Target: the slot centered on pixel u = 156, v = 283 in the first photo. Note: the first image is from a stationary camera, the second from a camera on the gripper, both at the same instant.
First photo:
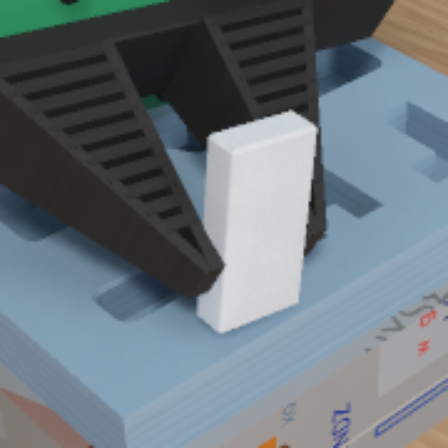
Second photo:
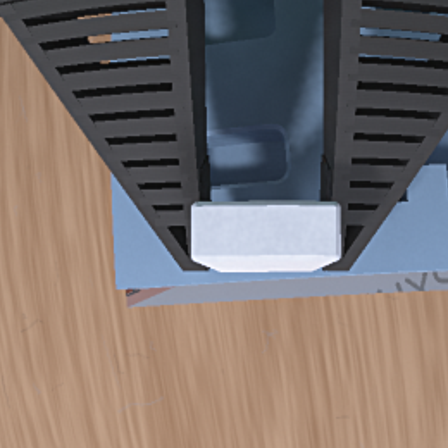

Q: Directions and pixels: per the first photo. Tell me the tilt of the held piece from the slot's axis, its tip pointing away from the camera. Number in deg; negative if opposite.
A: -5
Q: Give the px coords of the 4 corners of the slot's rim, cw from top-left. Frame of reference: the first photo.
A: (92, 294), (183, 246), (218, 272), (126, 322)
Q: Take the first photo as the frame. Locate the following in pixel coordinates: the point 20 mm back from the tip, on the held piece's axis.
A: (256, 216)
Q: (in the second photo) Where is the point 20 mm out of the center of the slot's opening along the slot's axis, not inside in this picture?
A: (207, 129)
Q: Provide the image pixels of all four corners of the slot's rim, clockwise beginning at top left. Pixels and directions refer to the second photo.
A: (178, 138), (283, 126), (287, 178), (180, 189)
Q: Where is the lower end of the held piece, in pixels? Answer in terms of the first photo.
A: (248, 310)
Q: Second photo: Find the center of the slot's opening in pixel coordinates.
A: (231, 157)
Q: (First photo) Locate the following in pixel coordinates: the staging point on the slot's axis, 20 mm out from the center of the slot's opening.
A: (148, 196)
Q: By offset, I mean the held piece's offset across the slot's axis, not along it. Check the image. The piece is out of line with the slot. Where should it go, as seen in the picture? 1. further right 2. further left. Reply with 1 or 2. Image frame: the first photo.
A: 2
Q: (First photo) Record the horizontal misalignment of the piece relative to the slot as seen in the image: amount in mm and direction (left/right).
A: 16.5 mm right
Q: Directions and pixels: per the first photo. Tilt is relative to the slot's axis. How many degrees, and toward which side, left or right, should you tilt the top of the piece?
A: 6 degrees, left
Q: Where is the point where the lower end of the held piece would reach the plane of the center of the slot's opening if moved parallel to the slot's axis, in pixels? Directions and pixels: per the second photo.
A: (267, 253)
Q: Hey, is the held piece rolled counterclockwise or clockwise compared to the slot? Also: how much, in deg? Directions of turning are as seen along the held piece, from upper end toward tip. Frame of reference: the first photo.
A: Clockwise, 3°
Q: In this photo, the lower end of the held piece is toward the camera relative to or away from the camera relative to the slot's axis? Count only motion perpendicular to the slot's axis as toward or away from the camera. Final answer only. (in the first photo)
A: Toward
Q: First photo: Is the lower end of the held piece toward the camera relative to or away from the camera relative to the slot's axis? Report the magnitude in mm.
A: Toward, 12.1 mm
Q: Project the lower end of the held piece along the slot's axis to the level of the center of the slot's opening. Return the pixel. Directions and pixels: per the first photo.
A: (248, 319)
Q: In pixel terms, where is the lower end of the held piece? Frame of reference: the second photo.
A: (265, 252)
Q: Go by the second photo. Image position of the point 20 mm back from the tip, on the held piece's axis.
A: (265, 242)
